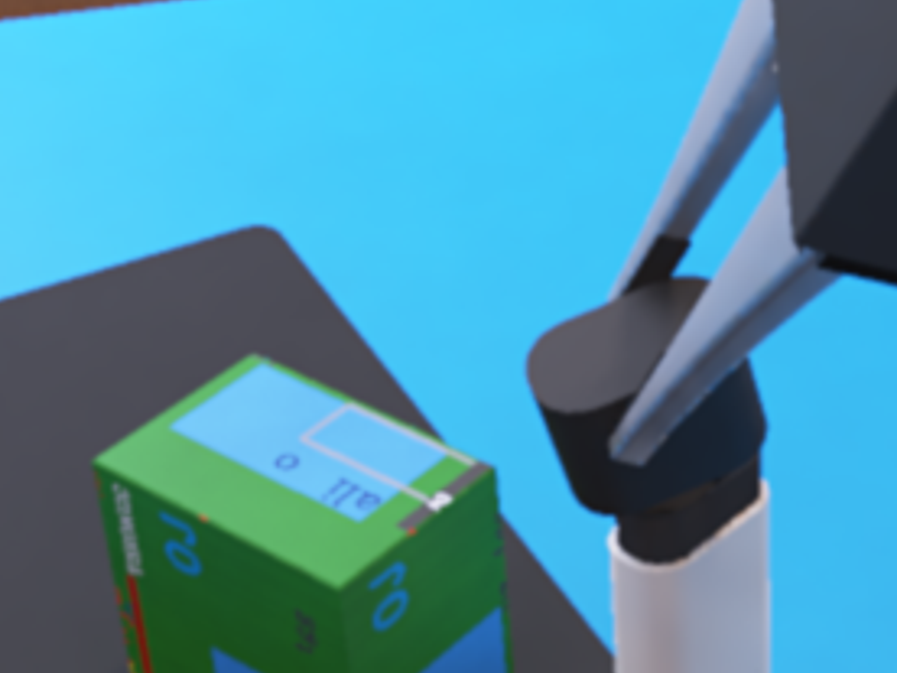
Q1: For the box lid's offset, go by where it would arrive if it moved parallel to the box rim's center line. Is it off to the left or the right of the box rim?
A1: left
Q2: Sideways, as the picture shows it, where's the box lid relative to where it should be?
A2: Too far left
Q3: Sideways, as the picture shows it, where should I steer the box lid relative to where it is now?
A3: Further right
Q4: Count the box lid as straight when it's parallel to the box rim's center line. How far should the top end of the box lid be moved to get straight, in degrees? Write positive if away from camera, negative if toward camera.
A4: +16°
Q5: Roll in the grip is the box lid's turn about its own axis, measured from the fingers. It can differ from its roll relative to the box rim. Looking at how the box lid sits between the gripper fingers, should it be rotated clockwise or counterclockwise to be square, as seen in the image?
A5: Clockwise
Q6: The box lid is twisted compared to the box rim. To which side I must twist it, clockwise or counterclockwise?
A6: Counterclockwise
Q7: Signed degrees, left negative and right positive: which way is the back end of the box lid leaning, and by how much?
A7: -10°
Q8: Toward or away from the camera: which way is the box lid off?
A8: Toward the camera
